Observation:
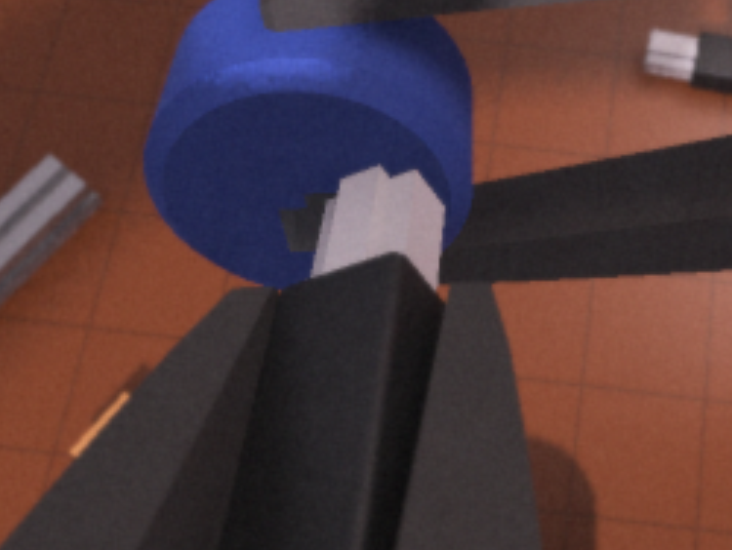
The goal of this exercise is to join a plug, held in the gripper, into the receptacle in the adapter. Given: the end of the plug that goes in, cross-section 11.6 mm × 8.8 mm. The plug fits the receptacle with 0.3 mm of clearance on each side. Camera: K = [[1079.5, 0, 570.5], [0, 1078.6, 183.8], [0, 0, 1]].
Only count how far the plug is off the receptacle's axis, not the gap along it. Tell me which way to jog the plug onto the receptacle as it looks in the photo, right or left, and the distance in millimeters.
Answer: Left, 5 millimeters
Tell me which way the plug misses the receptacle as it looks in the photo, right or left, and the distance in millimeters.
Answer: Right, 5 millimeters
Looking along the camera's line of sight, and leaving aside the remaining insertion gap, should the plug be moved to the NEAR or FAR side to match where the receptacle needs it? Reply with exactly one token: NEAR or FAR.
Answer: FAR
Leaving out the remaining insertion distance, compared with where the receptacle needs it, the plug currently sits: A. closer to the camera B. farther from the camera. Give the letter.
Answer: A
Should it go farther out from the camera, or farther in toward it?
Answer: Farther out from the camera, 6 mm.
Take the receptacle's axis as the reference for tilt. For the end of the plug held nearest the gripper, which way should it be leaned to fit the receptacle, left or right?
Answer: right
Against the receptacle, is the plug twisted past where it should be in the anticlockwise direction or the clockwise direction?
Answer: anticlockwise
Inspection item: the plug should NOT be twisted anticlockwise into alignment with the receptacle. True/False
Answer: True
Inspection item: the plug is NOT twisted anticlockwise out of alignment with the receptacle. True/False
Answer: False
